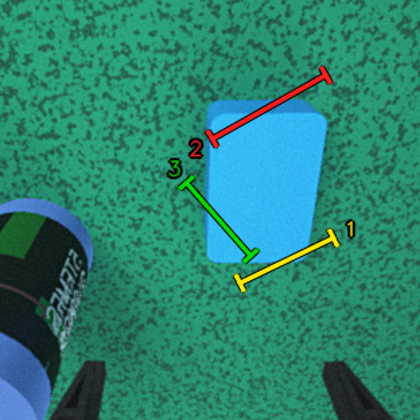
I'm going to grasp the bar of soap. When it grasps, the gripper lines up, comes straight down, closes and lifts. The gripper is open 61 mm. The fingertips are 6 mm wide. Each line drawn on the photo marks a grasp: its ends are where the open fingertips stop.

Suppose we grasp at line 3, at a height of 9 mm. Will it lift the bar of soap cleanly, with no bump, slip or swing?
No.
